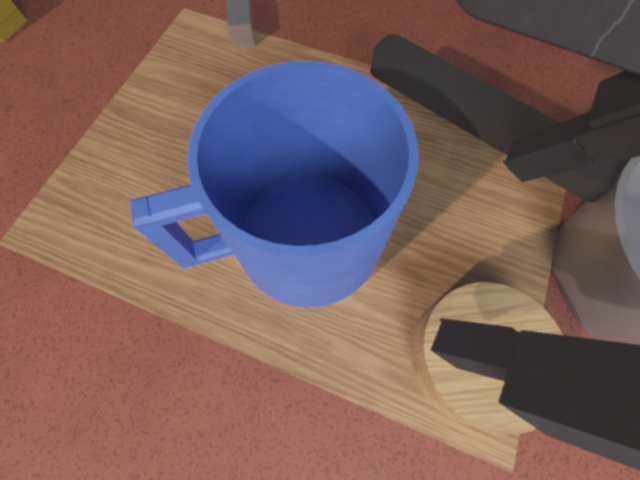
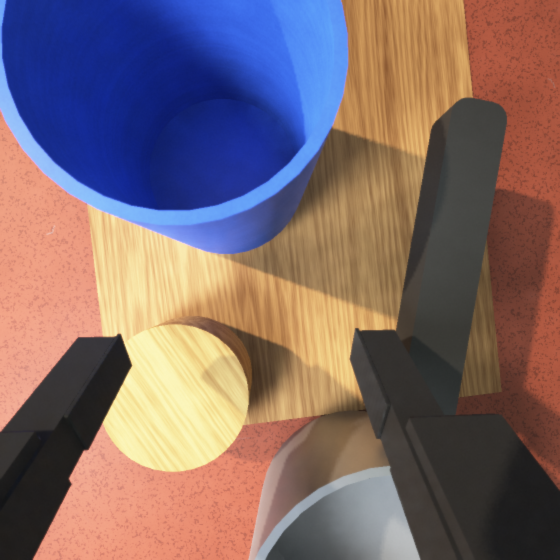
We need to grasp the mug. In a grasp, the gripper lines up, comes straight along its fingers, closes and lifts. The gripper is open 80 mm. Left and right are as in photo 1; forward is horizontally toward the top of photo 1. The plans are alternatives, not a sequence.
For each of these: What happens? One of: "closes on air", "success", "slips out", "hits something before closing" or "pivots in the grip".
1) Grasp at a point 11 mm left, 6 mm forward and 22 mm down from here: closes on air
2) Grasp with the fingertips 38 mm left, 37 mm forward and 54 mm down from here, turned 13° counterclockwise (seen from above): hits something before closing
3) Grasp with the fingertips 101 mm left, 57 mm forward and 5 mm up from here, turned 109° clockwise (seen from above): success
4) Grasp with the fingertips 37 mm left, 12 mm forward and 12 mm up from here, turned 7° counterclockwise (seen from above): slips out
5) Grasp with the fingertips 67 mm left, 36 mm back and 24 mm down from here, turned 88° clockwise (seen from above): closes on air
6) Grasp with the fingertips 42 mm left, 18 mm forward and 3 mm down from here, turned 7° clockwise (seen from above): hits something before closing
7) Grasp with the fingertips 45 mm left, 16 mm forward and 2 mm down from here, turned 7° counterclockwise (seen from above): slips out
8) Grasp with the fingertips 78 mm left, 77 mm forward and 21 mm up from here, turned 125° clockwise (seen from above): success
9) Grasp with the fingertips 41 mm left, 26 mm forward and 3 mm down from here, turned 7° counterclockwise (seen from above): hits something before closing
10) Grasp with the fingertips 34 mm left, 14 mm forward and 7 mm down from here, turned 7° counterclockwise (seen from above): slips out
